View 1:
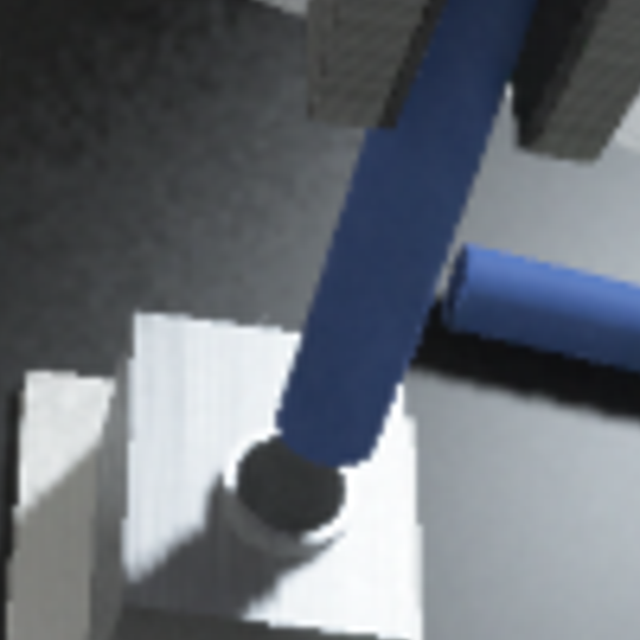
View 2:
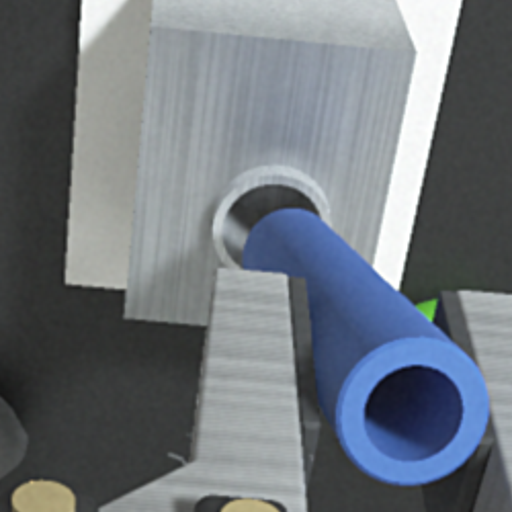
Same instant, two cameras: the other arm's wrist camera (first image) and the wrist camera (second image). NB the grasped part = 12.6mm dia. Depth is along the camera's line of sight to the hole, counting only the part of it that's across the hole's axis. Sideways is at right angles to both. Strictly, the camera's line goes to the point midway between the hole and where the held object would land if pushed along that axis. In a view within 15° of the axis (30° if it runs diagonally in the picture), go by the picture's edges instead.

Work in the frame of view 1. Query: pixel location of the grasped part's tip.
(326, 431)

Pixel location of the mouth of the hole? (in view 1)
(291, 483)

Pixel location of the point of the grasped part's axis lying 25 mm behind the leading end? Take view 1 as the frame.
(386, 257)

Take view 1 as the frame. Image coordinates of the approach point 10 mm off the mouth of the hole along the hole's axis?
(311, 437)

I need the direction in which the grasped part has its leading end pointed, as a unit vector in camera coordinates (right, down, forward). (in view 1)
[-0.12, 0.72, 0.68]

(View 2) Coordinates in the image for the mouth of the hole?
(272, 231)

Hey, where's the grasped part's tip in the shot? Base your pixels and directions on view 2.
(290, 256)

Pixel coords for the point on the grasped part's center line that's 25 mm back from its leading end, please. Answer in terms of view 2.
(319, 294)

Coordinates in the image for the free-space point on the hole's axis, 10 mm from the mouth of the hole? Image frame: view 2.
(275, 263)

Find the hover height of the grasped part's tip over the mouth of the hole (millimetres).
10.0

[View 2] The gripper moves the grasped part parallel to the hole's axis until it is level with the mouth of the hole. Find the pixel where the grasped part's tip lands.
(286, 225)

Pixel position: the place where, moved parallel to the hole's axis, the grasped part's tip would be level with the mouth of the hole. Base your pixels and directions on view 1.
(305, 477)

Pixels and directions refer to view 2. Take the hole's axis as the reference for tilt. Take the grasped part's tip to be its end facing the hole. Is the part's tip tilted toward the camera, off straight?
No.

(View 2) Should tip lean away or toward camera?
toward

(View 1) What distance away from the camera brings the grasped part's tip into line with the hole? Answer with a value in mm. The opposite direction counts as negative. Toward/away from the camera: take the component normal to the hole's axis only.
-1.7

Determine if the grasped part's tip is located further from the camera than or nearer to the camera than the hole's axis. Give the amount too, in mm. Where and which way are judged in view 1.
1.7 mm further

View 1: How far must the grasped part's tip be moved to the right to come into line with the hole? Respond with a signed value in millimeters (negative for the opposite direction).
-1.3

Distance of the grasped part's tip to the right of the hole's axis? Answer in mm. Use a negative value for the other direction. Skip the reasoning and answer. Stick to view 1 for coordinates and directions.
1.3
